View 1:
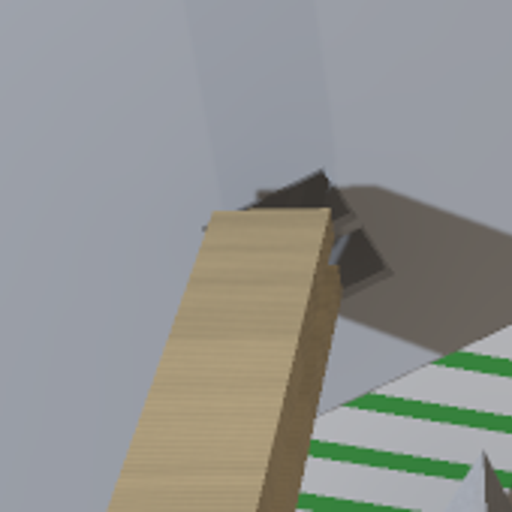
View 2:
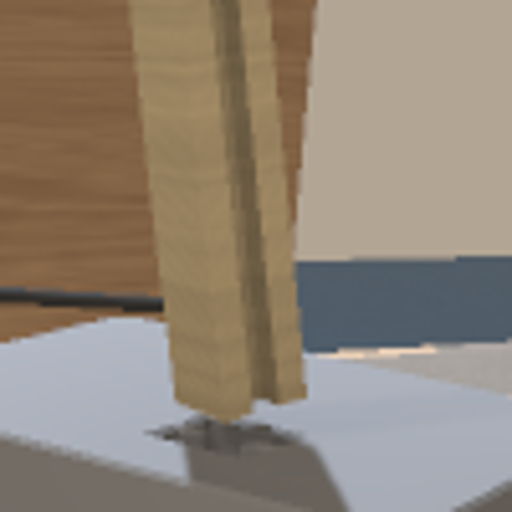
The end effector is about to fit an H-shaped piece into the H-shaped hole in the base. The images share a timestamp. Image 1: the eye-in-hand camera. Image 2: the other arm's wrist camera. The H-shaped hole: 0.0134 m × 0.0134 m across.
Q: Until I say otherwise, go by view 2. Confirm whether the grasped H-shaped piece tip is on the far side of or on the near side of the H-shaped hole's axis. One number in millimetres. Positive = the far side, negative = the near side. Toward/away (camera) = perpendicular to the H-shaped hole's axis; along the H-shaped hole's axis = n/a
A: 2.4

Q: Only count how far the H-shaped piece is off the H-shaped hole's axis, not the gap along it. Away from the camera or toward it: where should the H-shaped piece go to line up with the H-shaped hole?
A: Toward it

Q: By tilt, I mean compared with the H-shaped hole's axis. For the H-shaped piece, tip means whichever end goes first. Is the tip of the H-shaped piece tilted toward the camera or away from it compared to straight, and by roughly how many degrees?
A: Away from the camera, 4°

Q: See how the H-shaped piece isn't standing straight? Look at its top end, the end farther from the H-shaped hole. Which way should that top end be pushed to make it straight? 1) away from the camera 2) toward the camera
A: 1

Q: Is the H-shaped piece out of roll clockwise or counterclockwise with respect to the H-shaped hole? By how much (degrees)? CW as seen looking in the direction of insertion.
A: 25 degrees clockwise

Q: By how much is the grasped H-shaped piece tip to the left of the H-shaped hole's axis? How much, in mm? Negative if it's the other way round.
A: -1.4

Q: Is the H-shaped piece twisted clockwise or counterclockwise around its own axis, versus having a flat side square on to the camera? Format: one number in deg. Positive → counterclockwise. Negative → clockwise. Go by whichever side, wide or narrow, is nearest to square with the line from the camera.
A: 31
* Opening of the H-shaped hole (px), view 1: [298, 251]
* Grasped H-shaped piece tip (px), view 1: [279, 253]
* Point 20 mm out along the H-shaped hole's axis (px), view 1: [261, 384]
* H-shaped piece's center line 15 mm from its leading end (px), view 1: [244, 376]
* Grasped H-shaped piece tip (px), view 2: [240, 400]
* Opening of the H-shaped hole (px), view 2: [226, 434]
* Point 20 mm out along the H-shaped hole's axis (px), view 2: [239, 273]
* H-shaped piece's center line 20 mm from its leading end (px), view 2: [223, 241]
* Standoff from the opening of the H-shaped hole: 3.8 mm
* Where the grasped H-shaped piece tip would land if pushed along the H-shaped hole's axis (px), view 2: [238, 430]
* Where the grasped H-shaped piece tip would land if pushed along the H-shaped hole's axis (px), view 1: [285, 231]
